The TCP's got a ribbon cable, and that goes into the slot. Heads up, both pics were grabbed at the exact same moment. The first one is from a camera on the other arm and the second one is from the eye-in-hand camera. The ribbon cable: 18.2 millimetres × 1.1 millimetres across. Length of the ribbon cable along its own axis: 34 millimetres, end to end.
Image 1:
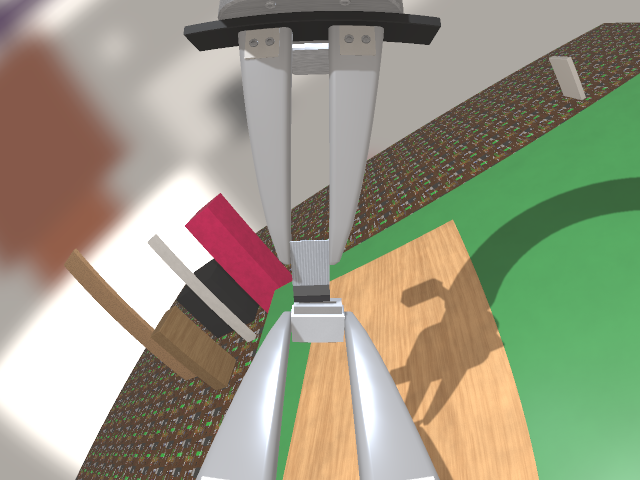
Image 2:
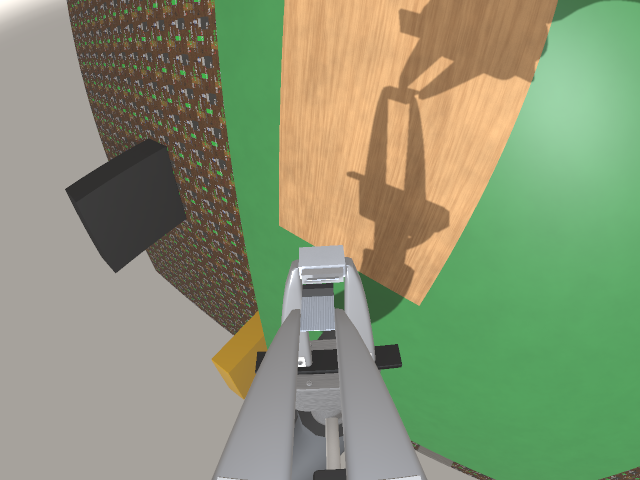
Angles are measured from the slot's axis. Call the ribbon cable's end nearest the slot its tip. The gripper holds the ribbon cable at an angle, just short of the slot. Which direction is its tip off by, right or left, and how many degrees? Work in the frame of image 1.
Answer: Right, 2 degrees
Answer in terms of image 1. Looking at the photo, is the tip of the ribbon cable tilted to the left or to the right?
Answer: To the right.
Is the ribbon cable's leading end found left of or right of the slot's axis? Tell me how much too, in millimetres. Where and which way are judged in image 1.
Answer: Left, 3 mm
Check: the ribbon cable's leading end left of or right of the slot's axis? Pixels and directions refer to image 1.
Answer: Left
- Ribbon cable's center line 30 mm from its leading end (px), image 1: [309, 247]
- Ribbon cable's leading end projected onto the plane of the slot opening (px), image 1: [312, 304]
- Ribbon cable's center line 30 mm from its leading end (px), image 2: [317, 324]
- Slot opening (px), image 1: [317, 302]
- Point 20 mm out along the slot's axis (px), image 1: [317, 268]
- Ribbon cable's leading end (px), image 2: [318, 284]
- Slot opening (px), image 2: [322, 278]
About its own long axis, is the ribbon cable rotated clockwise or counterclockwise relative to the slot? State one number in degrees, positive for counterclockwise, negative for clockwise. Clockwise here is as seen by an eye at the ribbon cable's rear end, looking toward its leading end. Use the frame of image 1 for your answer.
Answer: 2
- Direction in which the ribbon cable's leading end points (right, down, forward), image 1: [0.03, 0.93, 0.37]
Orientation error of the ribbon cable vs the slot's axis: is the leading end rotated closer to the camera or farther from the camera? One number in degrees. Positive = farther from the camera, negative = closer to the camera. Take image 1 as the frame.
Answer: -2
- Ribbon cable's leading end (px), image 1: [311, 301]
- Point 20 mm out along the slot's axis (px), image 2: [323, 305]
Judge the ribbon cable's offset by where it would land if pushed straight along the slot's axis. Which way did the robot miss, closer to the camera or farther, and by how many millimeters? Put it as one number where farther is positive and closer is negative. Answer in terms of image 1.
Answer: -2 mm
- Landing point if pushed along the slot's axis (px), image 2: [317, 281]
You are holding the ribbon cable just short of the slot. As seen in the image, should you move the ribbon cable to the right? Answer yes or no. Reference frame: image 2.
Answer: Yes
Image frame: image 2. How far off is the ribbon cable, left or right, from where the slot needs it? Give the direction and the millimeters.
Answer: 3 mm left
